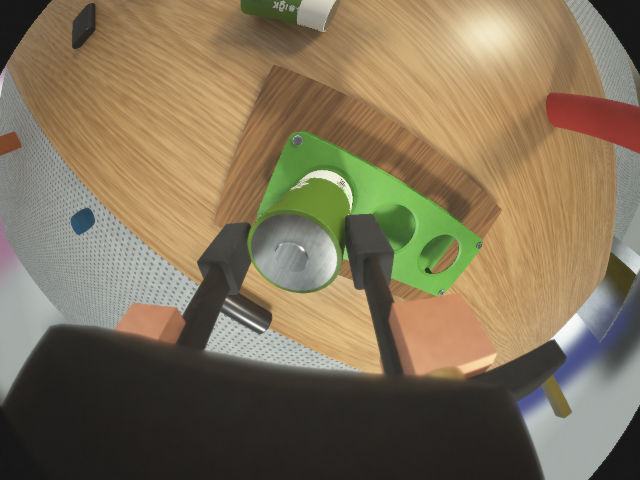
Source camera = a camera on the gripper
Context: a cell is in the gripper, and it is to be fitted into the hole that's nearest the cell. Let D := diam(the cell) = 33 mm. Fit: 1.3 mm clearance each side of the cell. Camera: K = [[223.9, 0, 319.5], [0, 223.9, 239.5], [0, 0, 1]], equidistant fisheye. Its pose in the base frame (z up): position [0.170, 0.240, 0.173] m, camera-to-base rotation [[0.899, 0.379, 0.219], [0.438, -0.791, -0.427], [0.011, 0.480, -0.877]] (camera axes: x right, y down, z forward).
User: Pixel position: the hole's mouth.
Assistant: (324, 197)
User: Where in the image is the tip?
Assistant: (323, 198)
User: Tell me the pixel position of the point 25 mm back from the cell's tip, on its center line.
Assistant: (314, 214)
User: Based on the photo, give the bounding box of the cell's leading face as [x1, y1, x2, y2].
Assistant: [295, 170, 352, 224]
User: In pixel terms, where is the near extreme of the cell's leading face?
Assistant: (320, 170)
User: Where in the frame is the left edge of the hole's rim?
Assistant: (295, 200)
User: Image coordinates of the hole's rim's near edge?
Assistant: (322, 168)
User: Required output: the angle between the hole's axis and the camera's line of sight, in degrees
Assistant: 18
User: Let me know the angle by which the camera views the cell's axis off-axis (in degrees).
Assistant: 20
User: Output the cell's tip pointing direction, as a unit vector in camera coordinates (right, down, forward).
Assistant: [0.18, -0.47, 0.86]
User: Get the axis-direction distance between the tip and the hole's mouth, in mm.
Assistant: 5.3
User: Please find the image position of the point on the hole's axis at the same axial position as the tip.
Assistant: (325, 200)
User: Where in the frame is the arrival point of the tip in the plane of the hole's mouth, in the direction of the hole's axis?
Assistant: (323, 195)
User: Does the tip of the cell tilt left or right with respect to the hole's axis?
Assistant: Right
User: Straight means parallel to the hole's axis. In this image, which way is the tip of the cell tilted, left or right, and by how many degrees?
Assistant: Right, 11 degrees
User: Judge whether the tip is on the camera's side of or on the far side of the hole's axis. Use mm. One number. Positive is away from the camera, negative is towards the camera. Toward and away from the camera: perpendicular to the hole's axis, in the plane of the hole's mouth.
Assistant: -1.2
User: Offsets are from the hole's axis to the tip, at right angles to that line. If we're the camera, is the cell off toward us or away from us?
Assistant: toward us
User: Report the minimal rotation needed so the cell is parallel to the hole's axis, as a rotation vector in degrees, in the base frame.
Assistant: [-5, 10, 0]
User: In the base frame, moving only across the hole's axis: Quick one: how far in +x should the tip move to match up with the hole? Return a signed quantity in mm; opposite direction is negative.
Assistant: 1.3
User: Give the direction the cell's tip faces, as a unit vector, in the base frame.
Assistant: [0.17, 0.09, -0.98]
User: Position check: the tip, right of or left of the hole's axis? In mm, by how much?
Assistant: 0.8 mm left
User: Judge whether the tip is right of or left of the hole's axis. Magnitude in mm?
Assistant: 0.8 mm left
